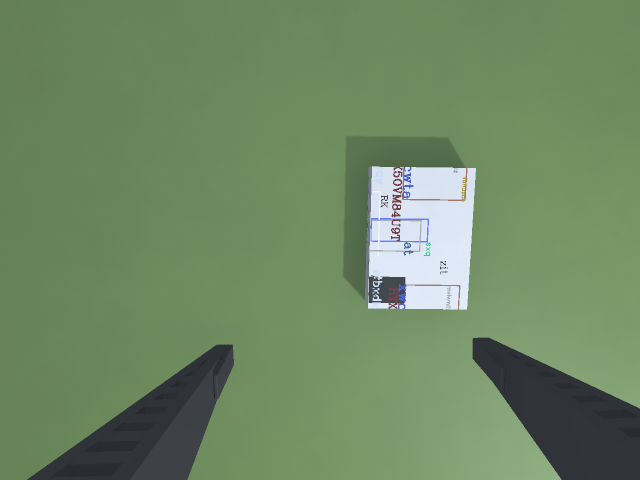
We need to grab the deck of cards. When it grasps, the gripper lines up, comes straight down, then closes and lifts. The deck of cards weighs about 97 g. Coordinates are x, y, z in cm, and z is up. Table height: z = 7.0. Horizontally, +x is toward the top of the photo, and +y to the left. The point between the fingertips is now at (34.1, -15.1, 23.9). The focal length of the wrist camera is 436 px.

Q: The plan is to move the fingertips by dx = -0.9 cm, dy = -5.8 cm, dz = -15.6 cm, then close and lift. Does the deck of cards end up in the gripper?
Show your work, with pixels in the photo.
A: Open fingertips: (362, 275) and (476, 272)
Their height above the table: 1.3 cm
Way in: clear.
The fingers overlap it by 0.6 cm from their tips.
Width at the pads: 6.7 cm
Once gripped, the pads press on it head-on.
Weight: about 97 g
Center of mass: (417, 237), 2.4 cm horizontally from the middle of where it's gripped
The pads can hold that.
Answer: Yes.

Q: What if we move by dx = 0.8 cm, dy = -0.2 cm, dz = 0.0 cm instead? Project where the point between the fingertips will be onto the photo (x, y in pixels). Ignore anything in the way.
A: (359, 327)

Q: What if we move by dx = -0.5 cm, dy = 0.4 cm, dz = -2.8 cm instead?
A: (336, 335)

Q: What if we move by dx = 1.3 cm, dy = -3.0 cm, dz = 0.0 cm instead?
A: (445, 313)

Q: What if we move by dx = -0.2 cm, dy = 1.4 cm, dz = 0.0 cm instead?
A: (310, 356)

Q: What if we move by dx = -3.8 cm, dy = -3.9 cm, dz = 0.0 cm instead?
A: (466, 456)

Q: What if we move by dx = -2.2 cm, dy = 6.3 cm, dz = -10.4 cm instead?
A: (227, 316)

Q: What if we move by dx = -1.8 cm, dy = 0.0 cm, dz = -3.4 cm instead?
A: (345, 359)

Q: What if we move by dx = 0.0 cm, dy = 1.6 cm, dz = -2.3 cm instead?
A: (305, 327)
